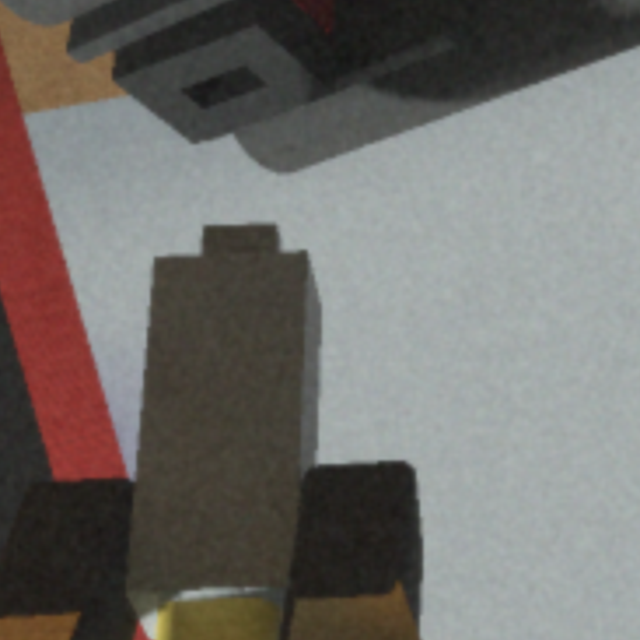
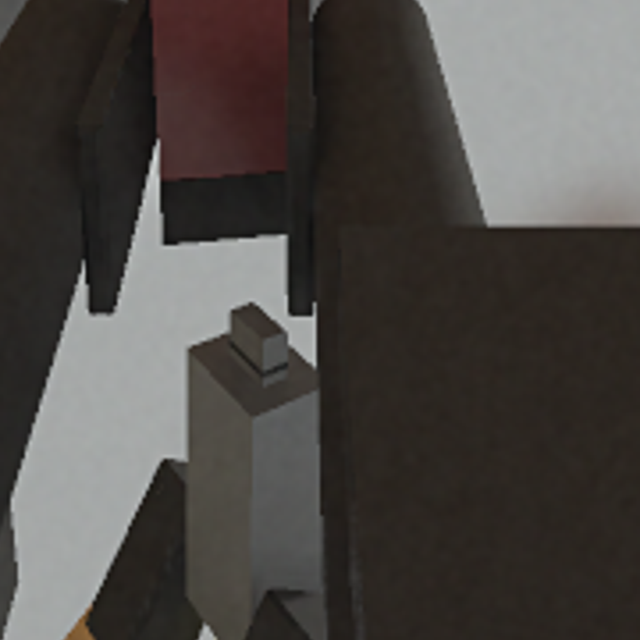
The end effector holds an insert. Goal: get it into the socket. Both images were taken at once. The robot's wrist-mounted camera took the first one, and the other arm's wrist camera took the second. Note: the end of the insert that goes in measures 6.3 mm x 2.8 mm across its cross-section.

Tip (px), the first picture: (242, 233)
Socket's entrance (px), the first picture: (224, 87)
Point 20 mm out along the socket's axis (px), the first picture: (216, 289)
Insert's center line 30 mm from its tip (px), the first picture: (223, 561)
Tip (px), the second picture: (257, 320)
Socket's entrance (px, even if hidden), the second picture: (221, 200)
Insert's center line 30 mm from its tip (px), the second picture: (254, 582)
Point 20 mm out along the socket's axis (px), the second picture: (227, 386)
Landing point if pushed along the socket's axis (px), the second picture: (254, 197)
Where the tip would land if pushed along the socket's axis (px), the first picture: (246, 105)
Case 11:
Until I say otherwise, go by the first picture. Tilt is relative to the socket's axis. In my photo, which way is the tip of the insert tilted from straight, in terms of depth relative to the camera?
Away from the camera
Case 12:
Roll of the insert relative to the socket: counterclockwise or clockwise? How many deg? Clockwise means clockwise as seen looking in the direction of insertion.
Clockwise, 26.4°
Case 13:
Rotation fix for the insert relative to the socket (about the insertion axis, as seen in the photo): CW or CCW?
CCW
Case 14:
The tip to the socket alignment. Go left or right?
Left
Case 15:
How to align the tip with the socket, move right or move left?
Left
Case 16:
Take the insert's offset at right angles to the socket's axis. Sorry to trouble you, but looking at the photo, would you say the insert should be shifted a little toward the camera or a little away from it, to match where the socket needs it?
toward
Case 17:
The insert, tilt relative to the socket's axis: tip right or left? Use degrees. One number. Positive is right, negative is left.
1.3
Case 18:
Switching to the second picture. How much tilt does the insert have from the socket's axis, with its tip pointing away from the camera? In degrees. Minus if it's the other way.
0.2
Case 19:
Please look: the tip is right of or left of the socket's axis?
Right
